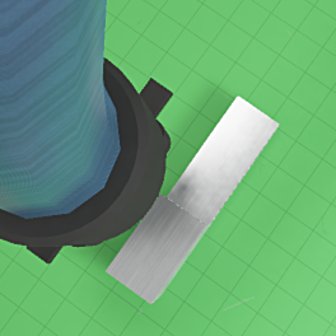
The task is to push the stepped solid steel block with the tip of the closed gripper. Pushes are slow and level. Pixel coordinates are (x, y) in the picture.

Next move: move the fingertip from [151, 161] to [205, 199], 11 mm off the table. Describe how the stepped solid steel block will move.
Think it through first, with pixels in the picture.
In the picture, it goes mostly right.
The center of mass is at [182, 217].
The push's line passes above the center of mass.
Pushing right, above the center of mass, turns it clockwise.
Answer: It slides, and turns clockwise by about 25° (seen from above).
